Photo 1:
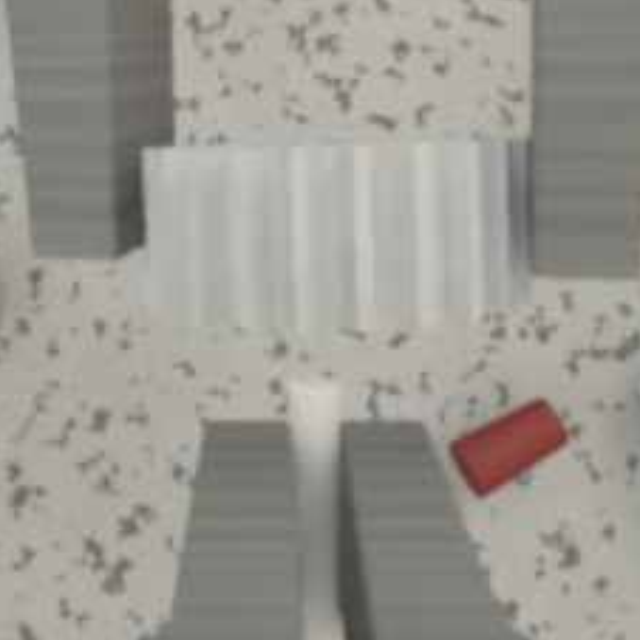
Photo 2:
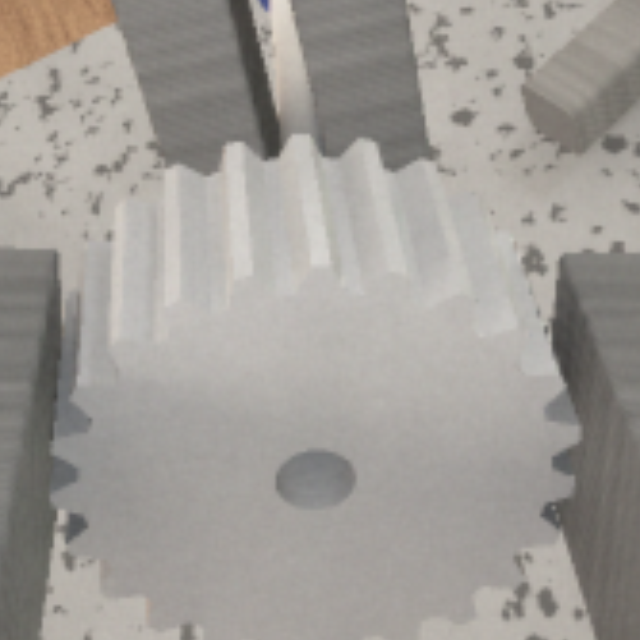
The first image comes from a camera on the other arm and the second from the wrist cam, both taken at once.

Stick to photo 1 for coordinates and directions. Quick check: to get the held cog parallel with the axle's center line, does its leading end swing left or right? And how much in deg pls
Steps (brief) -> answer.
Leading end at [337, 295]
10 mm back along its center line: [334, 204]
If it were straight, that would be at [337, 204]
The difference has a component of 3.0 px left
At about 9.23 px/mm, that's 3.0 / 9.23 = 0.3 mm
Its rear end leans asin(0.3 / 10) = 2° that way, so its leading end points right
Answer: left, 2°

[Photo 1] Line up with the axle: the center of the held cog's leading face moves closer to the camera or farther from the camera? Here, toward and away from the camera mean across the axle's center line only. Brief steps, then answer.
Photo 1: leading end at [337, 295], axle at [315, 382]
Photo 2: leading end at [297, 330], axle at [319, 268]
Let g be the gap along the axis, d the offset away from photo 1's camera, and s the offset to the right in photo 1
s ≈ 2.5 mm
In photo 1 it looks 9.3 mm out along the axis: 0.97 g + 0.25 d = 9.3
In photo 2 it looks 5.1 mm out along the axis: 0.63 g + 0.77 d + 0.04 s = 5.1
Solving: g = 10.0 mm, d = -1.7 mm
Answer: farther

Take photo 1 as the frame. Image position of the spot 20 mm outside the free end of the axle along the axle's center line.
[315, 203]

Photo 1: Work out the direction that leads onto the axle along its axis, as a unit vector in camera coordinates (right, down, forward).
[0.00, 1.00, 0.03]

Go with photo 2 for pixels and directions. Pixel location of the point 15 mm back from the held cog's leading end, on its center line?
[313, 463]

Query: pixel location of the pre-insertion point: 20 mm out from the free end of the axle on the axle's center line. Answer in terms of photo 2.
[336, 427]

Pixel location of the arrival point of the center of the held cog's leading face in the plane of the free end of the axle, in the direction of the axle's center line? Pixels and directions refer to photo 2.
[291, 256]

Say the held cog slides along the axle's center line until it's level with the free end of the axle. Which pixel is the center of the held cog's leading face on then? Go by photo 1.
[337, 387]
